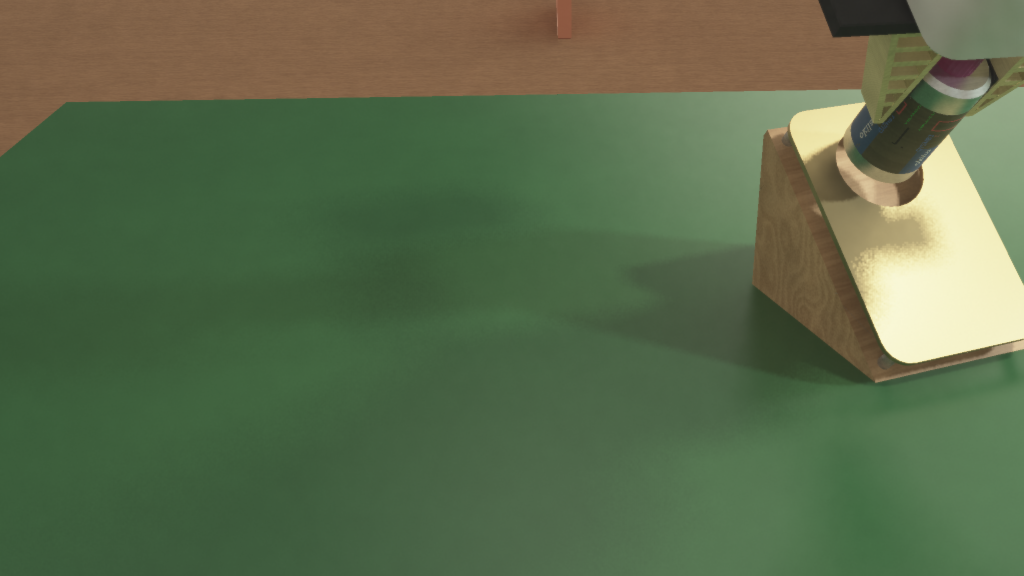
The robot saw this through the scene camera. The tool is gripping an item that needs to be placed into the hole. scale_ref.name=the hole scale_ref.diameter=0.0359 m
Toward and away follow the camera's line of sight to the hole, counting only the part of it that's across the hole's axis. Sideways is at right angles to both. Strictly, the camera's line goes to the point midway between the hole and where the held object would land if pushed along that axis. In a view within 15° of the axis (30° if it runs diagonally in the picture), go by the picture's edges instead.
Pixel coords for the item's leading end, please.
(877, 153)

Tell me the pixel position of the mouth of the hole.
(880, 165)

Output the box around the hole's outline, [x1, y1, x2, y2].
[836, 126, 923, 206]

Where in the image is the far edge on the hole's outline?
(903, 139)

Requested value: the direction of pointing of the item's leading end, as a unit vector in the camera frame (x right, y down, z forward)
[-0.21, 0.49, 0.85]

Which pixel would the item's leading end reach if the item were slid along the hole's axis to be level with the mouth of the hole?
(867, 165)

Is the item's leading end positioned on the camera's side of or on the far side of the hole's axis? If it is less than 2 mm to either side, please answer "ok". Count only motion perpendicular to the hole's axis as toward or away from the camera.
camera's side

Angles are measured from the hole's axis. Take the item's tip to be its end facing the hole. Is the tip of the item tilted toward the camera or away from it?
toward

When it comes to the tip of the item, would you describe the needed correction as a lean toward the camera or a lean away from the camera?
Away
